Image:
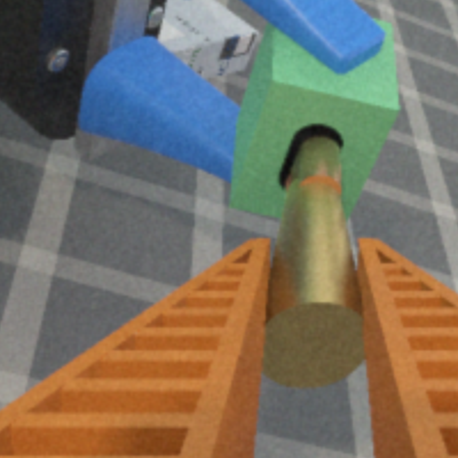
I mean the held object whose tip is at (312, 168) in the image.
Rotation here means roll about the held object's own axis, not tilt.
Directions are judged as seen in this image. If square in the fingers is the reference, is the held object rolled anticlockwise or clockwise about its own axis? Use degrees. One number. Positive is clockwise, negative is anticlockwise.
+17

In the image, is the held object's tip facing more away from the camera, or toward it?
away

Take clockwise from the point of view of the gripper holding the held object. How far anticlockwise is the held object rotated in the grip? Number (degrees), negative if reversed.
-17

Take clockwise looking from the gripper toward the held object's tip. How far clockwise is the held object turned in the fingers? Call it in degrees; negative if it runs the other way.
+17

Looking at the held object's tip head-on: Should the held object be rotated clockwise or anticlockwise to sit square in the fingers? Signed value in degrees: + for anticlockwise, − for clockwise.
-17
